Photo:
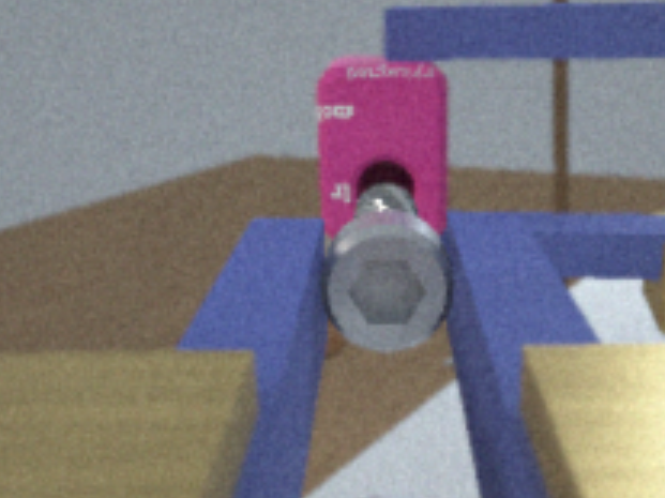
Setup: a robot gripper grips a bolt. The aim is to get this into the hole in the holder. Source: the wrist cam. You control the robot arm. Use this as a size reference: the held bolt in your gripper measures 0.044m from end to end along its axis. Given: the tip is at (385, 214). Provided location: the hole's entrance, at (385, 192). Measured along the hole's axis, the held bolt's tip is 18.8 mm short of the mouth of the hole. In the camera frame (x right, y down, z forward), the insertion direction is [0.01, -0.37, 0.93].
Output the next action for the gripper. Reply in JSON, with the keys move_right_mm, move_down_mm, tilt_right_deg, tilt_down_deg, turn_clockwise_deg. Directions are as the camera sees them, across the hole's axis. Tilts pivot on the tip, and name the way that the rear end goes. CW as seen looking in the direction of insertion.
{"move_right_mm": 0.0, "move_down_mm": 0.0, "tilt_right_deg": 0, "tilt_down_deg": 0, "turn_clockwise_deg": 0}

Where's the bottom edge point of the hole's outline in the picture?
(385, 221)

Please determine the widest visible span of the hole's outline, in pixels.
60 px

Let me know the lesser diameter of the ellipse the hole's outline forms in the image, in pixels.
59 px

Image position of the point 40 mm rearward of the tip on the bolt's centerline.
(387, 282)

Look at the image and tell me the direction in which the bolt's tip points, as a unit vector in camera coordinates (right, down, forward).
[0.01, -0.37, 0.93]

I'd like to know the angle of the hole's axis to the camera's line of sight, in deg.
12 deg

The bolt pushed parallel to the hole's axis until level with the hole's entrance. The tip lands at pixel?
(385, 192)
